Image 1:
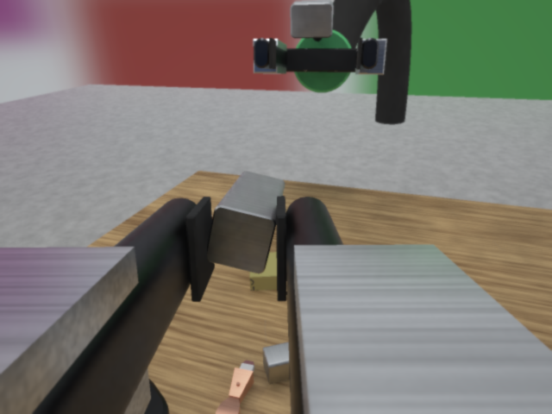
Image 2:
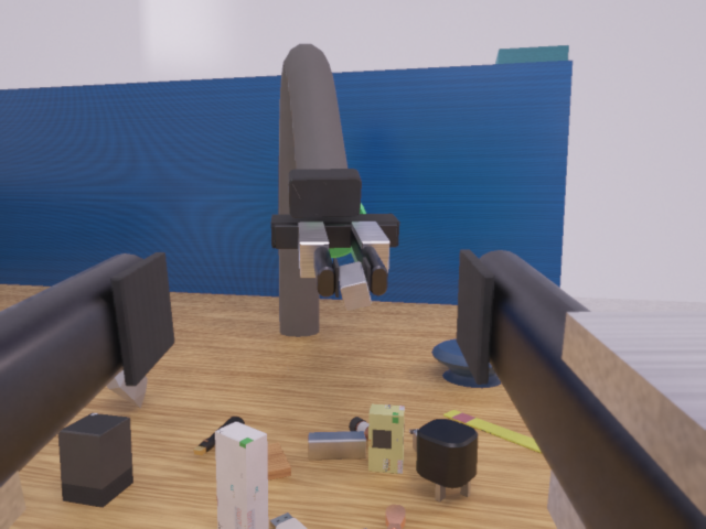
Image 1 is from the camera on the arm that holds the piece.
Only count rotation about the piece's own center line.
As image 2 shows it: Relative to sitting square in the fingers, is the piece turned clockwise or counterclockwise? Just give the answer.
Counterclockwise
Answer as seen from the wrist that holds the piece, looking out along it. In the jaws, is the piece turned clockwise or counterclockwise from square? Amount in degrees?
13.9° clockwise
